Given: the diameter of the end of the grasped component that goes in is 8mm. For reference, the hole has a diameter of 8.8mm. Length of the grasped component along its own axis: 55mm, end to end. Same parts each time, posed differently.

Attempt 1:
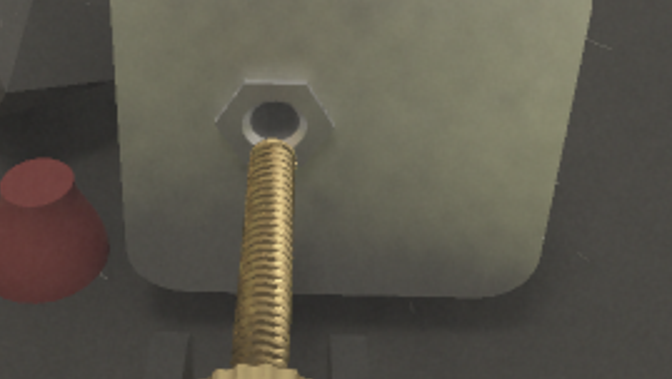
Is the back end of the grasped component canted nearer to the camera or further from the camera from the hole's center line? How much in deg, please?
0°
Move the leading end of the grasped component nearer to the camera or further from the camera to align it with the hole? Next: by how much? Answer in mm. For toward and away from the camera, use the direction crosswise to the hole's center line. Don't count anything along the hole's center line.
0.0 mm
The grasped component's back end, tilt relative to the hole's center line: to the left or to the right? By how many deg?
0°
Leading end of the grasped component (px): x=272, y=155
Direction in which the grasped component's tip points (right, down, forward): [-0.03, -0.49, 0.87]

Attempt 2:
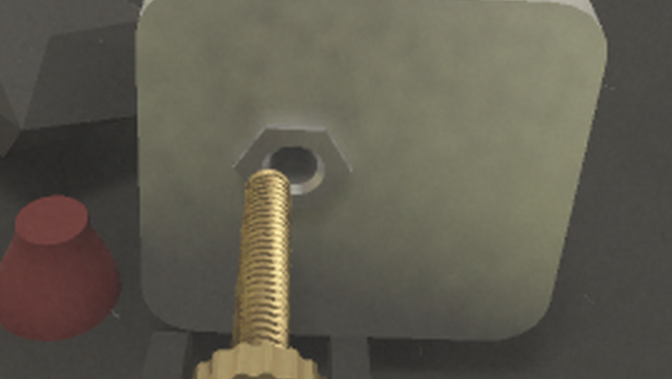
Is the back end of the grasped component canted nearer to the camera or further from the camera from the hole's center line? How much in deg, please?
9° nearer
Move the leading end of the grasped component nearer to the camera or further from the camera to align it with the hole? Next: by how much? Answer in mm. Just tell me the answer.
1.5 mm further
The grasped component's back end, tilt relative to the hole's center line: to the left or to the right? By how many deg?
0°
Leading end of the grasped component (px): x=268, y=187
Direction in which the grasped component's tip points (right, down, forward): [-0.05, -0.34, 0.94]

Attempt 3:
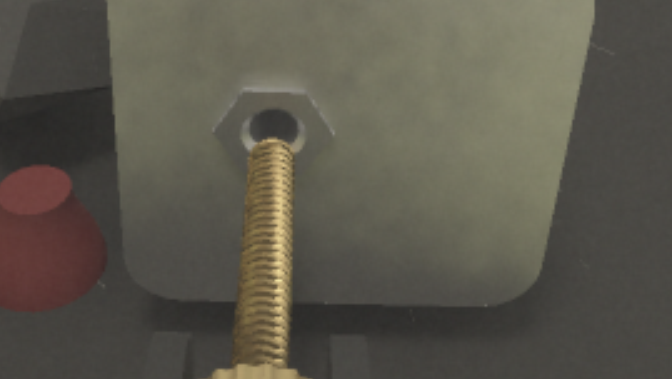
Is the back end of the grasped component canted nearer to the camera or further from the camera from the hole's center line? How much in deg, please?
0°
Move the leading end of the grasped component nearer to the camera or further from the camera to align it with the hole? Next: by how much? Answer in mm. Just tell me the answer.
0.0 mm
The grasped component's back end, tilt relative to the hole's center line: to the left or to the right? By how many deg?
0°
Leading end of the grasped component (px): x=272, y=155
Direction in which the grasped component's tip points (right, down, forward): [-0.03, -0.49, 0.87]
